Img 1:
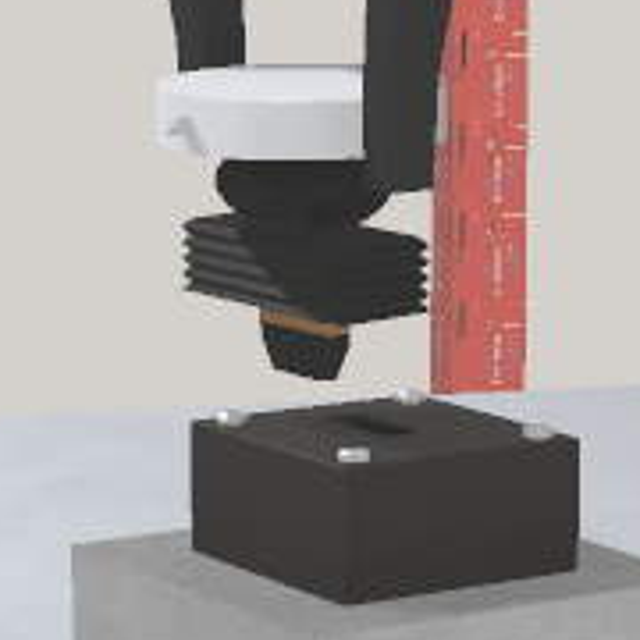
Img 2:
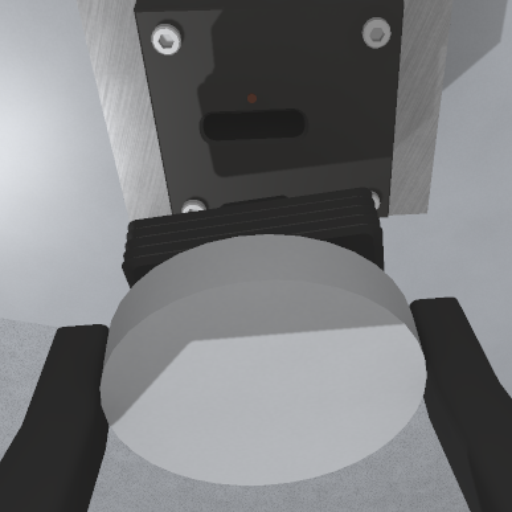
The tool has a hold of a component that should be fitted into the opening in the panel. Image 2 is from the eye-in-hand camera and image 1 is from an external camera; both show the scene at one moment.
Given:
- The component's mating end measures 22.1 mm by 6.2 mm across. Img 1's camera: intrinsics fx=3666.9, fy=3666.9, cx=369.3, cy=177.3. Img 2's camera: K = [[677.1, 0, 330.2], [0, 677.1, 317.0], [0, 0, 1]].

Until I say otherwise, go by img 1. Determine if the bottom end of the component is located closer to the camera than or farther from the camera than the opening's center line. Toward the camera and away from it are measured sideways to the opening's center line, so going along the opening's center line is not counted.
closer

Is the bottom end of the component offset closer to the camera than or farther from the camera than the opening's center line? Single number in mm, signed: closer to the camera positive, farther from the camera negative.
6.7

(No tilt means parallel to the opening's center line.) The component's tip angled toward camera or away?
away

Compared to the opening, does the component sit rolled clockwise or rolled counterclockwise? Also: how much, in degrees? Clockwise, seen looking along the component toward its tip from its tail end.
counterclockwise, 6°

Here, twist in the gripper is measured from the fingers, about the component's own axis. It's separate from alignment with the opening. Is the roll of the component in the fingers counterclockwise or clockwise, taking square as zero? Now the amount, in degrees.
counterclockwise, 6°

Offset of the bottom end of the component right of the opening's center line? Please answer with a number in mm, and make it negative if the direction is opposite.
-12.0

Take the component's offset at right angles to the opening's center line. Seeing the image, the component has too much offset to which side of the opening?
The left

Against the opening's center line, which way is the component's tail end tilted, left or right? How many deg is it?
left, 1°
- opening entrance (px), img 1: (369, 424)
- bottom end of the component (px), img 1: (305, 373)
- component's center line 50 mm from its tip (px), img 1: (301, 105)
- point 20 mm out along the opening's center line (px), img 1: (369, 318)
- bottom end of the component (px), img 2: (255, 207)
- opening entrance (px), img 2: (254, 127)
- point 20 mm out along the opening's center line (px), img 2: (255, 175)
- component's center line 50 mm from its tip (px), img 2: (267, 379)
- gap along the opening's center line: 10.8 mm
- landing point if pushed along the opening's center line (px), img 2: (254, 181)
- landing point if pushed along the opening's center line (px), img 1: (305, 430)

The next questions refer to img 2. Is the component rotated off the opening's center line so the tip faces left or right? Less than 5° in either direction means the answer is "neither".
neither
